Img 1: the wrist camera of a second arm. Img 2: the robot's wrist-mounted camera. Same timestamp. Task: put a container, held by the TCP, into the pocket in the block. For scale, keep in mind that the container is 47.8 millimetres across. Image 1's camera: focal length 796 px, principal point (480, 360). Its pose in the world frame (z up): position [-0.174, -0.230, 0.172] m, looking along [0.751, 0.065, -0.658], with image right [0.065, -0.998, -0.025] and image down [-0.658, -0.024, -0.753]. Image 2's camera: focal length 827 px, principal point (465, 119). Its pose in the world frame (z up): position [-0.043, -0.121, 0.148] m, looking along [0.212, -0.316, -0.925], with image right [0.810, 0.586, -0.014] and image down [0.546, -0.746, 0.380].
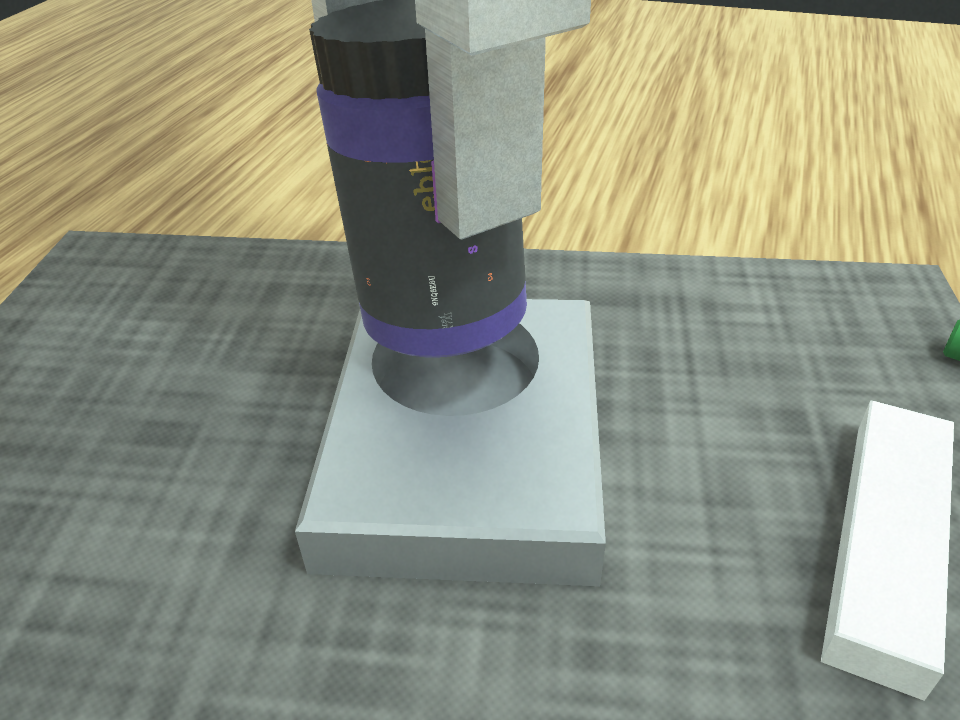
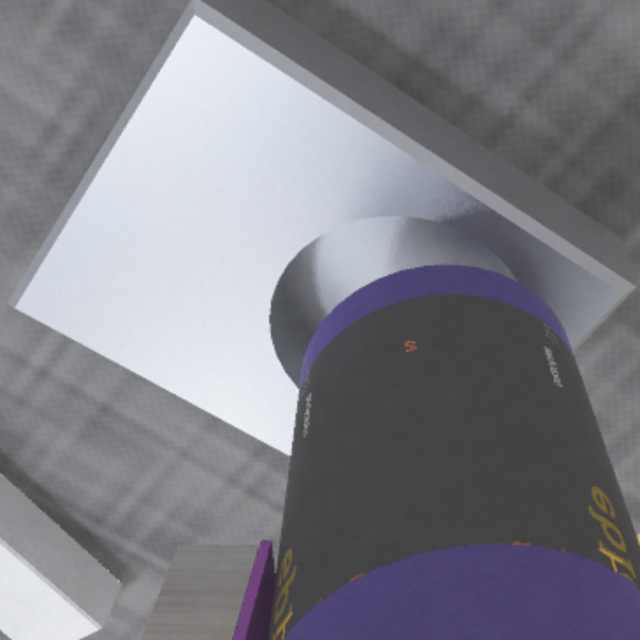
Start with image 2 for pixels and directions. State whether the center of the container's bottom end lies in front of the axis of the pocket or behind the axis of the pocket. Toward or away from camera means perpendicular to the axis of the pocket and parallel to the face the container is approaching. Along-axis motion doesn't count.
Behind
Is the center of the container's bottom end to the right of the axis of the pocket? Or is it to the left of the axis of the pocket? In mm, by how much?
Right, 7.8 mm
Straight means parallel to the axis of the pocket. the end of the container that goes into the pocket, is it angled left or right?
left
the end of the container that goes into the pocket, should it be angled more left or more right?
right
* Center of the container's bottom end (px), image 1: (445, 313)
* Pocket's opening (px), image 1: (455, 356)
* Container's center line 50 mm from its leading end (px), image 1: (424, 148)
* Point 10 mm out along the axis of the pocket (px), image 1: (453, 330)
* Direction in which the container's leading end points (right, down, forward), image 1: [0.08, 0.81, 0.58]
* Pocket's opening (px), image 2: (399, 330)
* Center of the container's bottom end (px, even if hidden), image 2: (438, 373)
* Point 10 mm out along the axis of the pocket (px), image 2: (394, 365)
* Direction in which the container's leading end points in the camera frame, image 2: [-0.10, -0.38, 0.92]
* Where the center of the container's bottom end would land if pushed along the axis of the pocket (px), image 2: (440, 338)
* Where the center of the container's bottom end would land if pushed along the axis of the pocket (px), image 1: (447, 340)
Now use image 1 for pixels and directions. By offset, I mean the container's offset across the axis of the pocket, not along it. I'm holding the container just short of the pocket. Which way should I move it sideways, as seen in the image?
Right.
